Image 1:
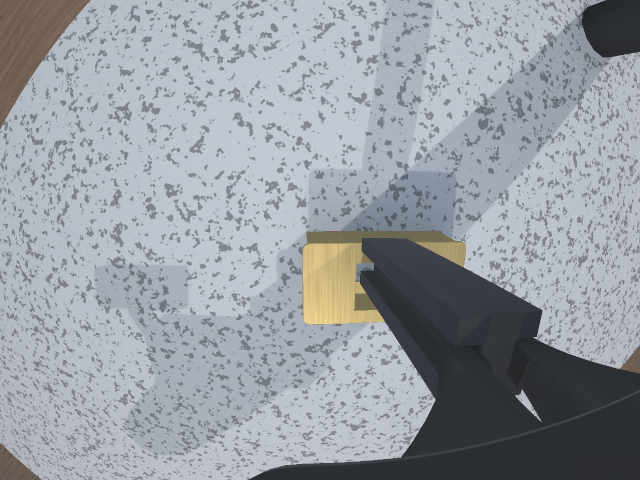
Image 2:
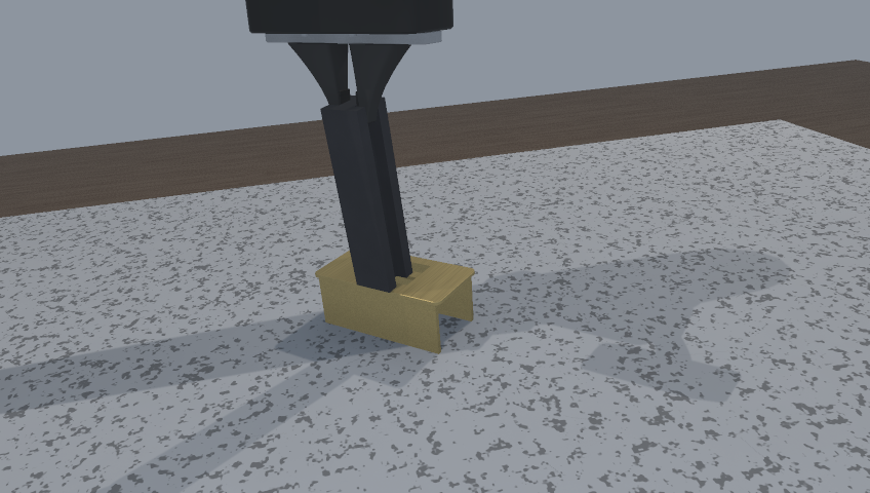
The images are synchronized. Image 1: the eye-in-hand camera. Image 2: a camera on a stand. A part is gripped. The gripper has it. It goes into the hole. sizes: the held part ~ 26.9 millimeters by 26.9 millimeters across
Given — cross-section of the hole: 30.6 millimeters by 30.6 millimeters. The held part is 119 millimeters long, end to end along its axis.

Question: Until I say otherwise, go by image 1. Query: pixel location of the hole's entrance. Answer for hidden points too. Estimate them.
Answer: [380, 286]
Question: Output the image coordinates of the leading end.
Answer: [383, 260]
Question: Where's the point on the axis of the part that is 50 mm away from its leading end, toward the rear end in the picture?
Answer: [412, 286]
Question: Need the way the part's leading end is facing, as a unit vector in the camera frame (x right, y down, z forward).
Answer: [-0.05, -0.18, 0.98]
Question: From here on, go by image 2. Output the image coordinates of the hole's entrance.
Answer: [400, 271]
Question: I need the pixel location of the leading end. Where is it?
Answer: [385, 278]
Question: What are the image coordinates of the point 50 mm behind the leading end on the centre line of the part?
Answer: [372, 210]
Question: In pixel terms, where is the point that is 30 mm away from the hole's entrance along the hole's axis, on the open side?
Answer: [396, 231]
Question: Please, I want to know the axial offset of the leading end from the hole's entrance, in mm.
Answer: 2 mm
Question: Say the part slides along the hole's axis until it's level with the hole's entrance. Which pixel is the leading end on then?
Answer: [385, 281]
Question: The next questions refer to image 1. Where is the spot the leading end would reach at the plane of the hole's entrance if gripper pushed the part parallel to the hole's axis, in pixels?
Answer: [382, 259]
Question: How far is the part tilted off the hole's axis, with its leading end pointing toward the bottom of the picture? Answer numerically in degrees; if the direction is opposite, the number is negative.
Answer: 5
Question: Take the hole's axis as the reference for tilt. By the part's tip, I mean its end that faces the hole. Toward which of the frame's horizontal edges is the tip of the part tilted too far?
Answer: Toward the bottom edge
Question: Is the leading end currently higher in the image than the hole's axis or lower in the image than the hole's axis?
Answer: higher
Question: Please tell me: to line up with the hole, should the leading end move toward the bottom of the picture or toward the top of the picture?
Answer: down
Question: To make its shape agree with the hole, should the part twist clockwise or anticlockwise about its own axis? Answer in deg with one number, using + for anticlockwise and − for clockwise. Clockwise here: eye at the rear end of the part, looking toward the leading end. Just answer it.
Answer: 1
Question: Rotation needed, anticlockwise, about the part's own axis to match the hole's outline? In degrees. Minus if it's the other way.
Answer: 1
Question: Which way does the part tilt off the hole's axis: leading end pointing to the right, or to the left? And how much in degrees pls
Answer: left, 1 degree
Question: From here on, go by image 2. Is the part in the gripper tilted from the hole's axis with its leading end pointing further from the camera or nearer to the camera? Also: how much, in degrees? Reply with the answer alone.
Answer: further, 3 degrees
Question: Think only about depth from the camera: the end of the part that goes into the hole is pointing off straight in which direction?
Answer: Away from the camera
